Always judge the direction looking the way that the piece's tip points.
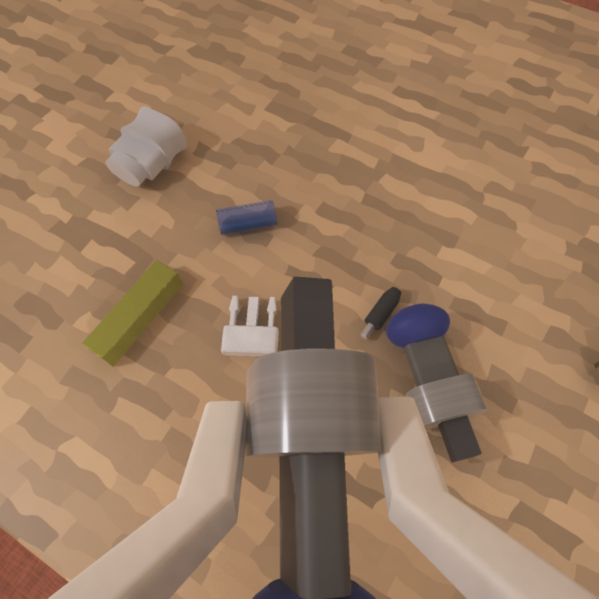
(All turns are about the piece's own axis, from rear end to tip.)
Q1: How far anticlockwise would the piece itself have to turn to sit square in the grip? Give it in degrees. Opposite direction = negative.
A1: 15

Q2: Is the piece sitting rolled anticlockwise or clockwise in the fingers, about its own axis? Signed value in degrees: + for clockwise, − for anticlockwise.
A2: 15
